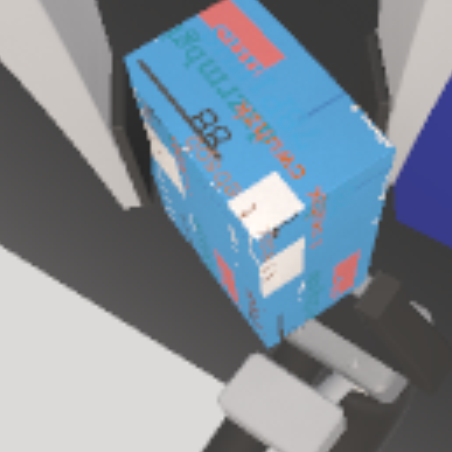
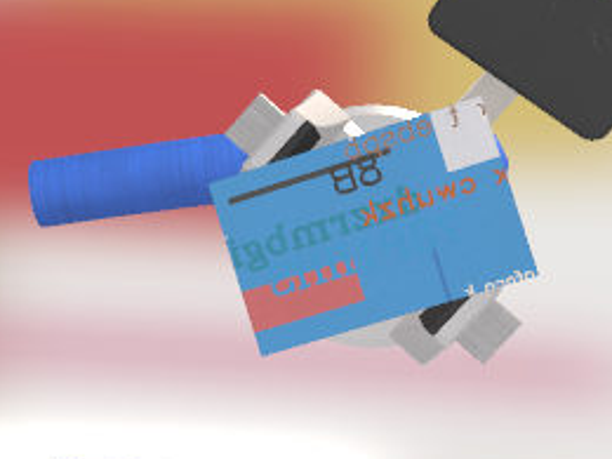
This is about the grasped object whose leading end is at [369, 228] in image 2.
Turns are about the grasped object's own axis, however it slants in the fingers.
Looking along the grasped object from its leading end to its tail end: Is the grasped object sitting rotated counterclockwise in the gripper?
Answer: no
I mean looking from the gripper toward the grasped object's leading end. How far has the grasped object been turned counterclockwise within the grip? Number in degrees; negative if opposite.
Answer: 31
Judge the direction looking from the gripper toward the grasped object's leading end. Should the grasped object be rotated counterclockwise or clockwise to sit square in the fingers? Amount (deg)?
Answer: 31° clockwise
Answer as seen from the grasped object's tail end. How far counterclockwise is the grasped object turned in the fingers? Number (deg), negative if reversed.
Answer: 31
